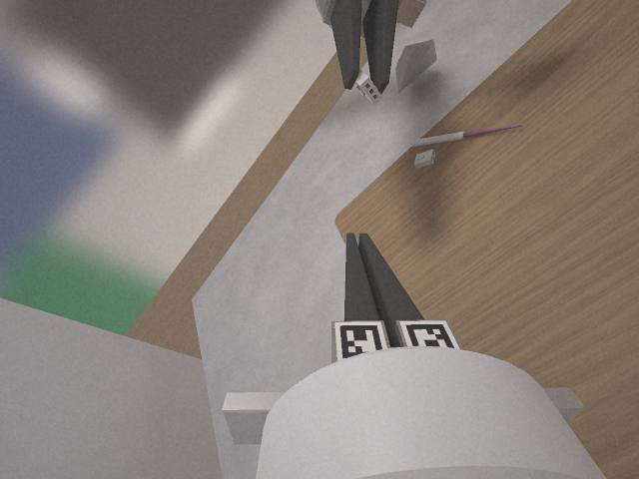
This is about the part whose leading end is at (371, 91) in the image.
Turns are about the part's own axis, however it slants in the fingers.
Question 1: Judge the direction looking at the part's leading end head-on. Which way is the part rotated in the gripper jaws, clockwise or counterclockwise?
clockwise

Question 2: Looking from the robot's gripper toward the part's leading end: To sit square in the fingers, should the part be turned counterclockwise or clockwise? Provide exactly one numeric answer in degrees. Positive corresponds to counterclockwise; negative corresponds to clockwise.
-31.2
